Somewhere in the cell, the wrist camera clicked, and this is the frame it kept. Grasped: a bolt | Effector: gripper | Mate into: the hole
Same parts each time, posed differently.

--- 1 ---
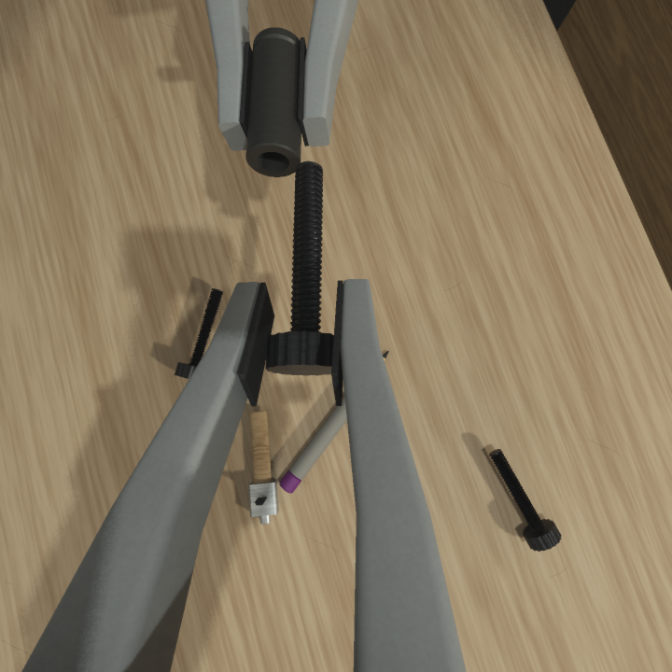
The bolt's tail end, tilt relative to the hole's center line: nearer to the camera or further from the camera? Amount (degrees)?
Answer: 0 deg
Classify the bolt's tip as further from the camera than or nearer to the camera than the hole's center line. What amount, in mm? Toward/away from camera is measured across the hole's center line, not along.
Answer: 2.7 mm nearer
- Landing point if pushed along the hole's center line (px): (309, 159)

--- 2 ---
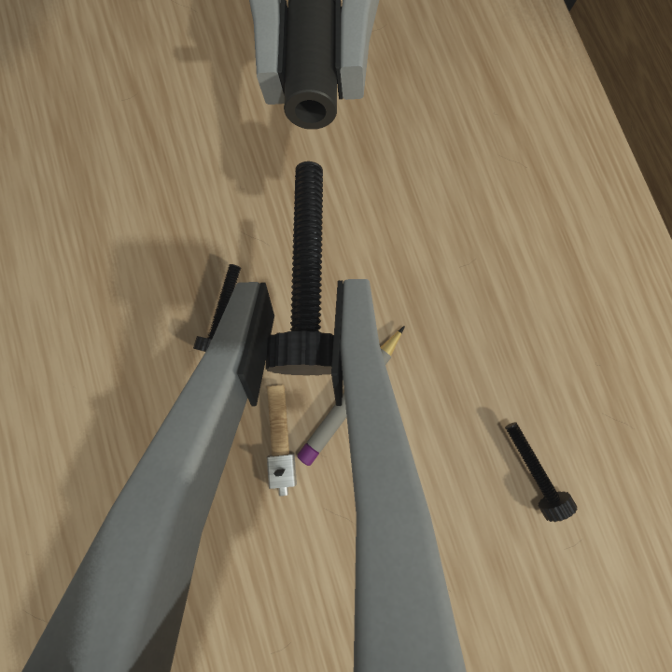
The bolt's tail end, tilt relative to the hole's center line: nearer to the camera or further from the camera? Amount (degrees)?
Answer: 0 deg
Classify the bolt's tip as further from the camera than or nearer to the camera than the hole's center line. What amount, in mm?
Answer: 0.0 mm
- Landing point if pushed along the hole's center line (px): (310, 111)
